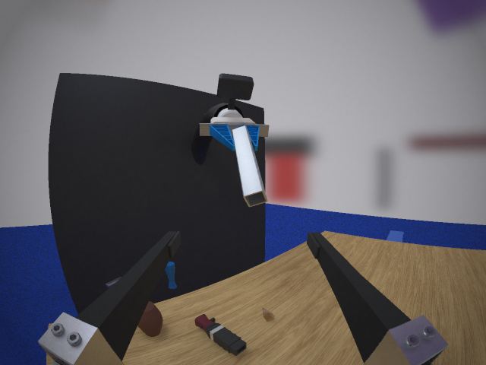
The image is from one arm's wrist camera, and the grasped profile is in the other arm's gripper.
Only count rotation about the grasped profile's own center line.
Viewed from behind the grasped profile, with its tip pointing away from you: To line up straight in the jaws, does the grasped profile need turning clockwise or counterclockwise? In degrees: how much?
counterclockwise, 25°

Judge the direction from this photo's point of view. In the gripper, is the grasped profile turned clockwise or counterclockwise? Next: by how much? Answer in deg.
counterclockwise, 25°

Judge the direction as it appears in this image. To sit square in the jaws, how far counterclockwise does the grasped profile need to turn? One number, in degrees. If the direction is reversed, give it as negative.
-25
